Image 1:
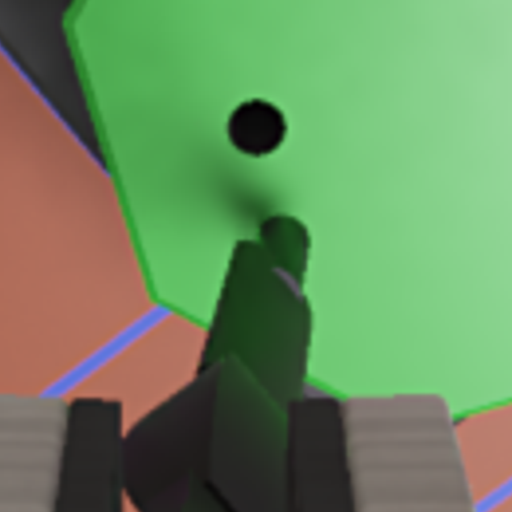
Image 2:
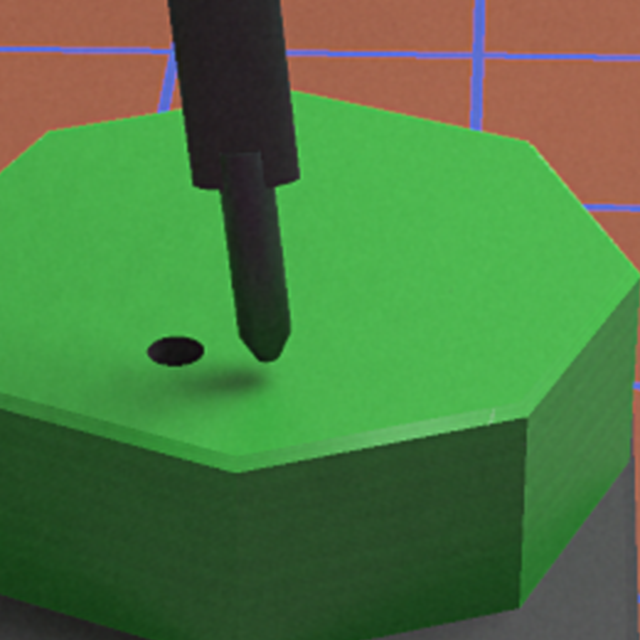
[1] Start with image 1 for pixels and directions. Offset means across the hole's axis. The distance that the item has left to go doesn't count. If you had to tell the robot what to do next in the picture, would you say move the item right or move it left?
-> I'd say move it left.
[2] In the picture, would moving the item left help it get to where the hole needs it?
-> Yes
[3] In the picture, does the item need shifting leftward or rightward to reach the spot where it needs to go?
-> It needs shifting leftward.
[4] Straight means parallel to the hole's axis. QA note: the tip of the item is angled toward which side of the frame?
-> Right
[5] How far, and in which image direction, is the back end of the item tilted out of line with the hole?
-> 3.4° to the left
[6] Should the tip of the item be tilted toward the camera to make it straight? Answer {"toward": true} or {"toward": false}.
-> {"toward": true}
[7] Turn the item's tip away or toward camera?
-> toward
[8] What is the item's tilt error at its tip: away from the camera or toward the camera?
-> The tip is off by 4.3° away from the camera.
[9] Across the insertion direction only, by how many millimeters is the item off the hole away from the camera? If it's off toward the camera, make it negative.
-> +7.6 mm
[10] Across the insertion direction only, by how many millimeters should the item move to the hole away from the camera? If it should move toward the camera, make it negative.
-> -7.6 mm
